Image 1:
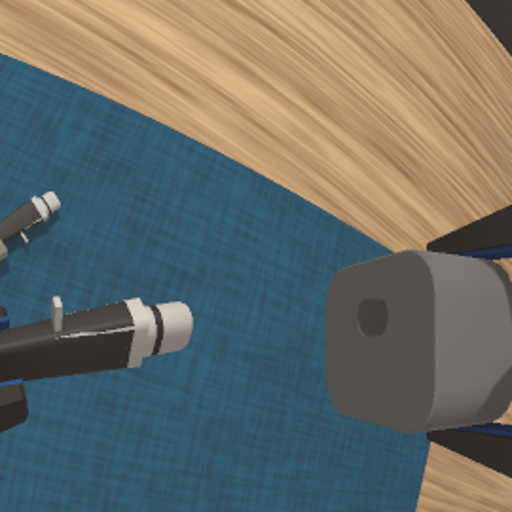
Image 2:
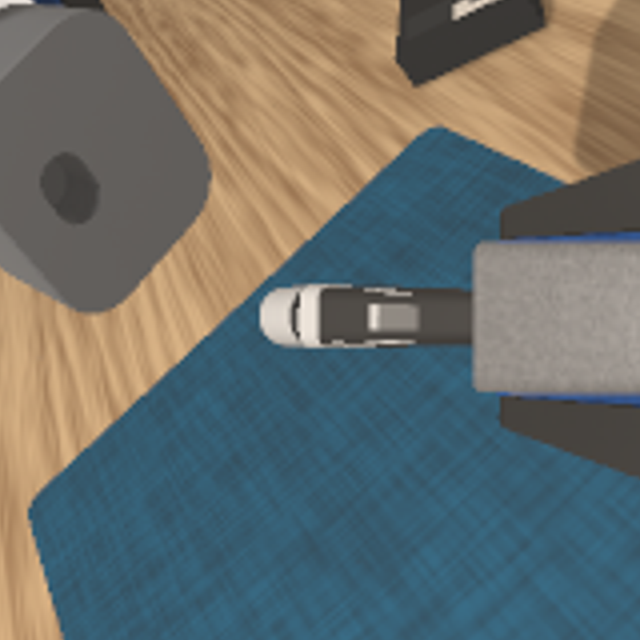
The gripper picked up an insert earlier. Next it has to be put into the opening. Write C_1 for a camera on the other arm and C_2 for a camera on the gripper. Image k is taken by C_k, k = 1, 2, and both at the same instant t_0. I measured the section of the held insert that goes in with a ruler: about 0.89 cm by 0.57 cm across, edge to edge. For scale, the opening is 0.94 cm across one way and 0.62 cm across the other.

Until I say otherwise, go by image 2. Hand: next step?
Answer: Tilt the insert's tail end 15.1° down in the image and 9.4° farther from the camera, pivoting on its tip. Twist it 40.0° clockwise, as seen from its tail end. Shift the insert 0.38 cm up in the image and 1.12 cm closer to the camera. Then slide it straight in.
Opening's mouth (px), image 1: (371, 317)
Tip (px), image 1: (183, 325)
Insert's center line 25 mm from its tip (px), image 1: (30, 352)
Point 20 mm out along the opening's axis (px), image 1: (251, 314)
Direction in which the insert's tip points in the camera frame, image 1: [0.81, -0.17, 0.55]
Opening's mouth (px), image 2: (71, 189)
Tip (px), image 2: (289, 316)
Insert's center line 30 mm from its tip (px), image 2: (537, 317)
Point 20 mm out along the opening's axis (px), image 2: (179, 229)
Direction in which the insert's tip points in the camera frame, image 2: [-0.55, -0.01, 0.83]
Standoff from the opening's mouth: 2.77 cm
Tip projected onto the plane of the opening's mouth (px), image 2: (130, 248)
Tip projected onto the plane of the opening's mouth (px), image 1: (337, 327)
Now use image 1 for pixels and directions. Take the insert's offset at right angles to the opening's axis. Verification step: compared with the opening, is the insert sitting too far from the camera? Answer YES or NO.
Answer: YES
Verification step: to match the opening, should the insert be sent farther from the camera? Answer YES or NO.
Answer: NO
